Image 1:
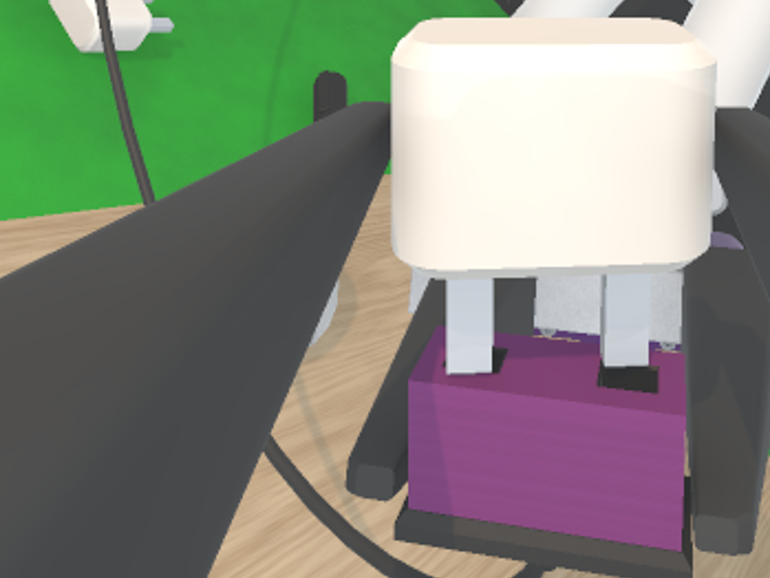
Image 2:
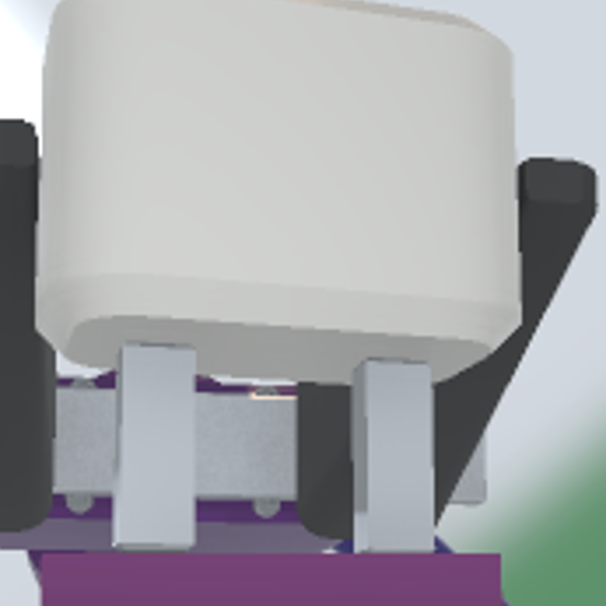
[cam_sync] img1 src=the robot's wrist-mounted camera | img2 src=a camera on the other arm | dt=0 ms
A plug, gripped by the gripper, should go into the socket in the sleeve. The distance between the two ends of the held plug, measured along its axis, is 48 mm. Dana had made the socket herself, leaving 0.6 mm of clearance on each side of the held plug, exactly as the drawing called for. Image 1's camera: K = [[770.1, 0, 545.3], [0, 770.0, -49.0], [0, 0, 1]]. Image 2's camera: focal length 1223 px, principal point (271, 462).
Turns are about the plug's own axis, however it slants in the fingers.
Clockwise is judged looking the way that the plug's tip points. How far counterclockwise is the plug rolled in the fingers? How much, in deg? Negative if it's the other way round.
6
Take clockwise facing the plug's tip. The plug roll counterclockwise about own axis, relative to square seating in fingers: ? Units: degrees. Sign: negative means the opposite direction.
-6
